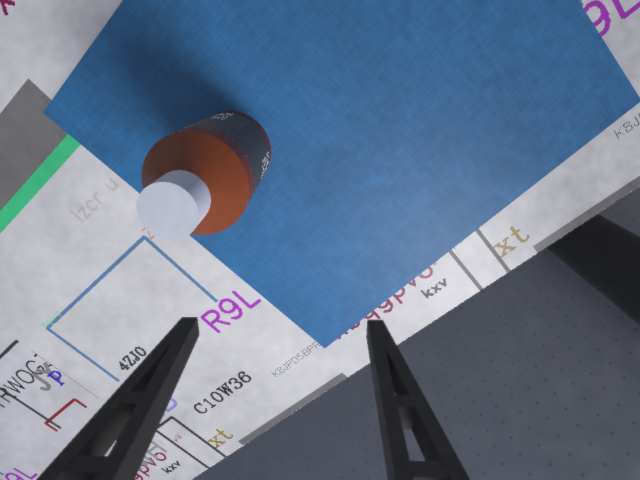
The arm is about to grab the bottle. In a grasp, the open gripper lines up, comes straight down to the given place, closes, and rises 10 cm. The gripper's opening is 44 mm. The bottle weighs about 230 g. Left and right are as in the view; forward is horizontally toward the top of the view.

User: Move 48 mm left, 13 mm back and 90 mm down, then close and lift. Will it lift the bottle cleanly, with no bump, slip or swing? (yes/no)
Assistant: no
